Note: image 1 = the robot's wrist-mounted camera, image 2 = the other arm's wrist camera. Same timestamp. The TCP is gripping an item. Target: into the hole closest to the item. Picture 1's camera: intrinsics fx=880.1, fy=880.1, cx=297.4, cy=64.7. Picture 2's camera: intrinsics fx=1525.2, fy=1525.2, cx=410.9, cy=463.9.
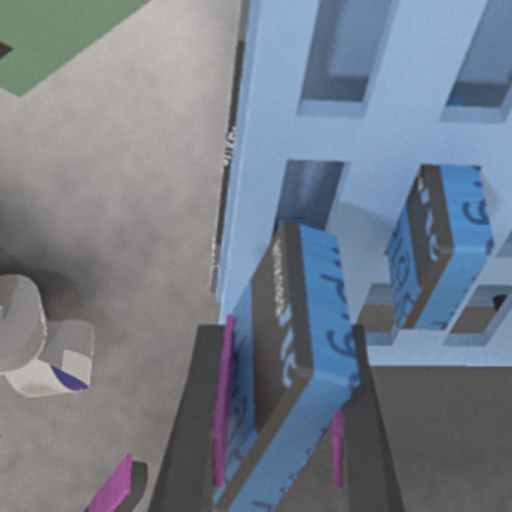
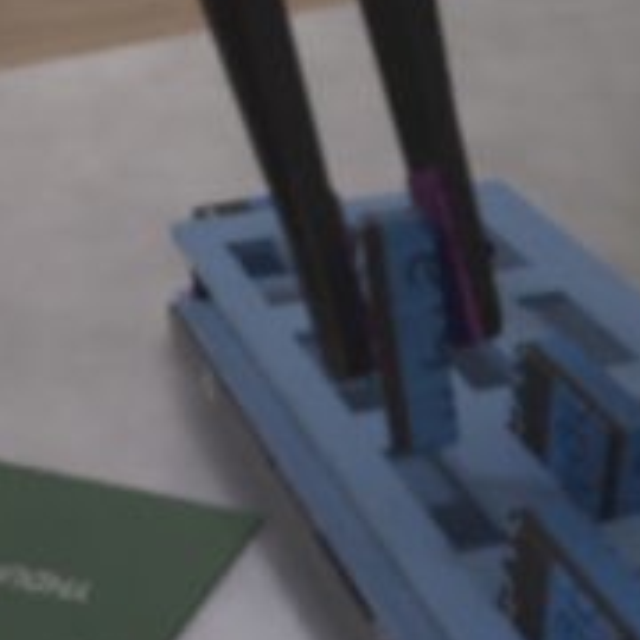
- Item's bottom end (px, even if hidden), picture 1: (272, 290)
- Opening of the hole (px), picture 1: (306, 210)
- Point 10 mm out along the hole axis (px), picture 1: (309, 254)
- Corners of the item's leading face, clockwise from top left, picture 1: (285, 220), (331, 235), (260, 354), (217, 342)
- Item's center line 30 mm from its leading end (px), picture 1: (278, 420)
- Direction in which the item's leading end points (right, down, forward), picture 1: [-0.06, -0.48, 0.87]
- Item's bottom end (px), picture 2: (420, 429)
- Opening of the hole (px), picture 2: (448, 492)
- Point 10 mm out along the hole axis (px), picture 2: (450, 444)
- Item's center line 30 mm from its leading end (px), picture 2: (394, 249)
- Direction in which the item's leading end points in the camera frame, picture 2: [0.14, 0.97, 0.22]
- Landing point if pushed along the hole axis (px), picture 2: (417, 510)
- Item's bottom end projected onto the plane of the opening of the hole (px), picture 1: (270, 217)

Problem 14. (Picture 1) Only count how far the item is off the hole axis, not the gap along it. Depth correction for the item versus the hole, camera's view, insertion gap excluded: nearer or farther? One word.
nearer

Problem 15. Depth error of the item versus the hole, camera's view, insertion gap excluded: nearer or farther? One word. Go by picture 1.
farther

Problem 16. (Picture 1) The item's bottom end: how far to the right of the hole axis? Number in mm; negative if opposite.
-7.5

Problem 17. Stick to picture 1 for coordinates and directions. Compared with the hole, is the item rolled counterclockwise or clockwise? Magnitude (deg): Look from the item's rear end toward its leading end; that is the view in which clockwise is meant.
Clockwise, 18.6 degrees

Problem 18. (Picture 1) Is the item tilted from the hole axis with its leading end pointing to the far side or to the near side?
Far side

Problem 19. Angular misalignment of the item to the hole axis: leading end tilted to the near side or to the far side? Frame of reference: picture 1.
Far side

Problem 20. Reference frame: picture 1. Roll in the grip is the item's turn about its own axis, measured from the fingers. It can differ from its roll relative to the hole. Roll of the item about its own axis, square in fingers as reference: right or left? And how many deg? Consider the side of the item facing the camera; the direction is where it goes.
Right, 24.6 degrees

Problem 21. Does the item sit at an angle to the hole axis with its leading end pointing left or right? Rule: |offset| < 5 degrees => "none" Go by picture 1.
none

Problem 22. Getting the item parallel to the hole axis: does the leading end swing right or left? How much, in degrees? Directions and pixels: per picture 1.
Right, 1.5 degrees

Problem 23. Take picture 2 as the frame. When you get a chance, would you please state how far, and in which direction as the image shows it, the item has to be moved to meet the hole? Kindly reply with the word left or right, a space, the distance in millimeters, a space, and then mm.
right 5.2 mm
